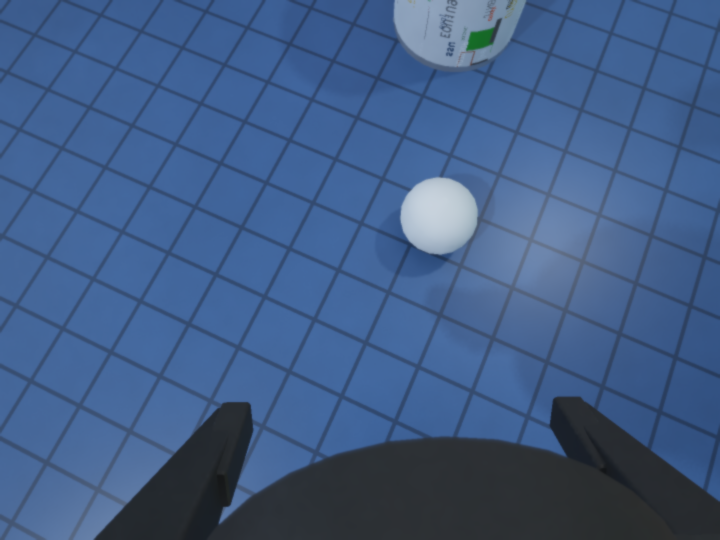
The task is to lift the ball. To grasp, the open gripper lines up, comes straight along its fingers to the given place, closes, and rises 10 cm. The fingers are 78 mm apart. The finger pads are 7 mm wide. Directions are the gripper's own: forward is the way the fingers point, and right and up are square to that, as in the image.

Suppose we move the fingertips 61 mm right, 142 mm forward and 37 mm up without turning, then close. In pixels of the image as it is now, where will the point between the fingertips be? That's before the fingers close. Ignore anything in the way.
(500, 178)

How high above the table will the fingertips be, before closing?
29 mm

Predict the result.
A finger hits the ball on the way in.
